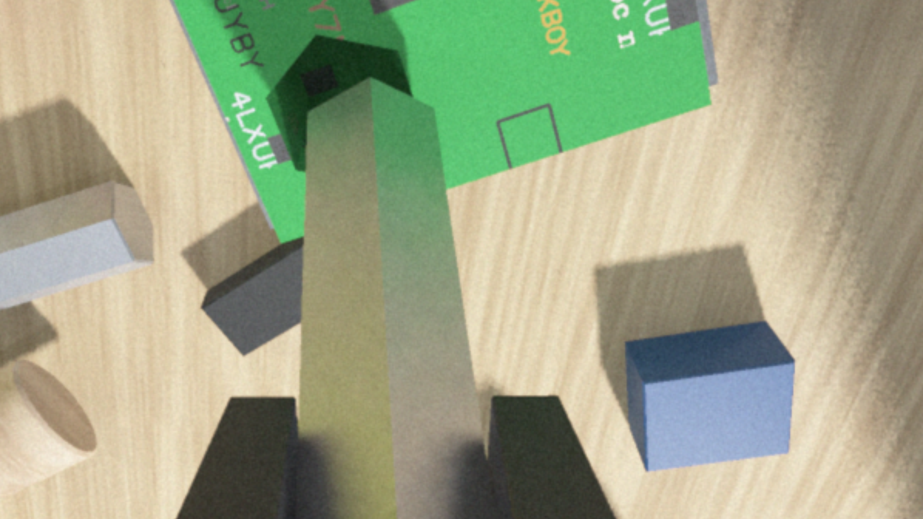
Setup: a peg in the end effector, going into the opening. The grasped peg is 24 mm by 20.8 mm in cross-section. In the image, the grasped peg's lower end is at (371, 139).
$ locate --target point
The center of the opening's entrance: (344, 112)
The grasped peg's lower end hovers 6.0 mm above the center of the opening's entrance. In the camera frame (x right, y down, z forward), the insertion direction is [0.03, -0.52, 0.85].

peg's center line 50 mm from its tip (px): (383, 358)
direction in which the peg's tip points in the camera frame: [-0.02, -0.73, 0.68]
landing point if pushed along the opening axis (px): (372, 128)
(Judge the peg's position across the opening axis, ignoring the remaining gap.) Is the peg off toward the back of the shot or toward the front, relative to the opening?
Toward the back
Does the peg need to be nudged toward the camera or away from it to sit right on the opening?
Toward it
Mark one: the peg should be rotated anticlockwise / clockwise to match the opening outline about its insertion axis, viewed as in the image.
anticlockwise
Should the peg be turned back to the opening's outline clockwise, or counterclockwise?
counterclockwise
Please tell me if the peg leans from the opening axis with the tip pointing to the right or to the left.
left
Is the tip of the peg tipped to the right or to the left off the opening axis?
left
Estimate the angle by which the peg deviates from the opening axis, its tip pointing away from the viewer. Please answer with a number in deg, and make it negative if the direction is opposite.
-15
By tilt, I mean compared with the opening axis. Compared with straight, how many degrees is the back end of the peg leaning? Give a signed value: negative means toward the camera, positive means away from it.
+15°
